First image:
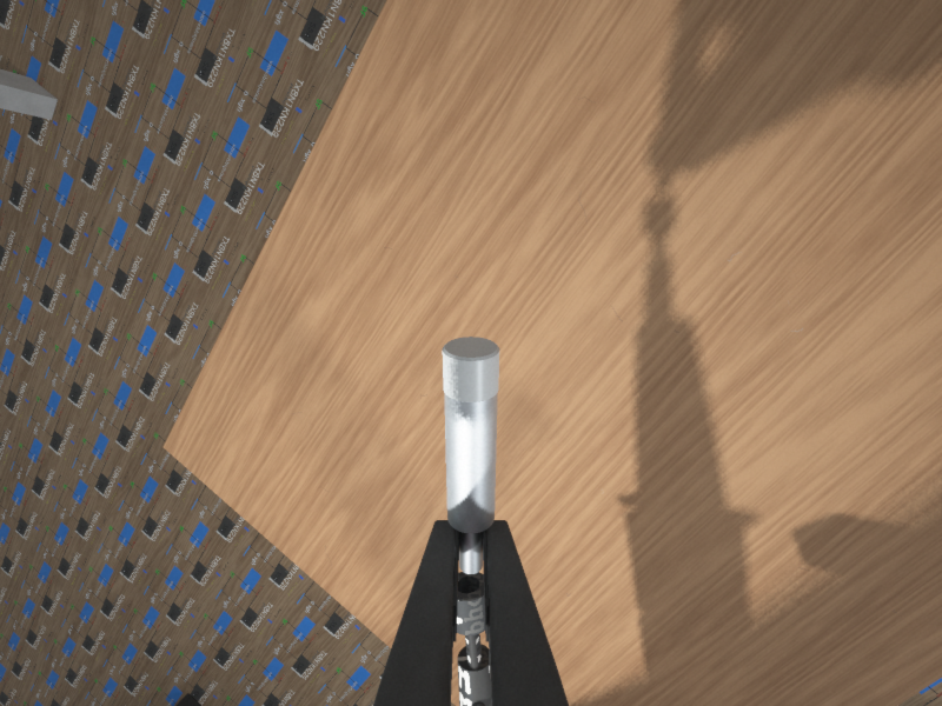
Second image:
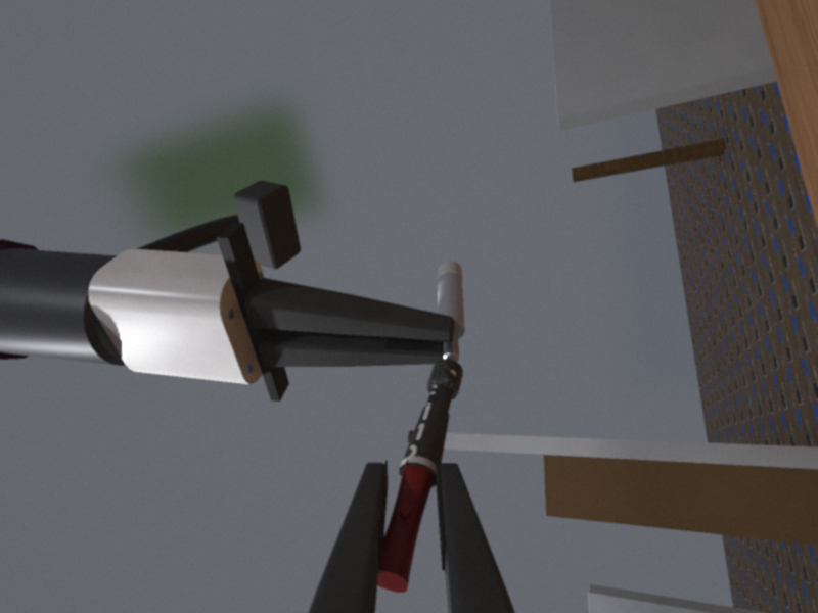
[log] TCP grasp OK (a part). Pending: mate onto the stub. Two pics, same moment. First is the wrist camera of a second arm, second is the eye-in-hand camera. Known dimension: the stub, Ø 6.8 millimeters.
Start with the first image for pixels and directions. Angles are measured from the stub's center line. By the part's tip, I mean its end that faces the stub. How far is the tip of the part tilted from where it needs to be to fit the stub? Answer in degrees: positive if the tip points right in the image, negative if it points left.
-5°
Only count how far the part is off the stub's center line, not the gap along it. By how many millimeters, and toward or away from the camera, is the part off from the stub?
1.4 mm toward the camera.
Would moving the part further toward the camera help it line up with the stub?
No
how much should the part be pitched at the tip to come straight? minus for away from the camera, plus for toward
+11°
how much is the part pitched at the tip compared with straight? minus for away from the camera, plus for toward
-11°
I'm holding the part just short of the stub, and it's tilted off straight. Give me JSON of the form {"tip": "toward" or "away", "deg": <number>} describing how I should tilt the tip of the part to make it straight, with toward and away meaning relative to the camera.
{"tip": "toward", "deg": 11}
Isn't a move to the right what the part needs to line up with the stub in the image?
Yes
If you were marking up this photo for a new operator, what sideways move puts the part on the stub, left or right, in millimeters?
Right, 1.0 mm
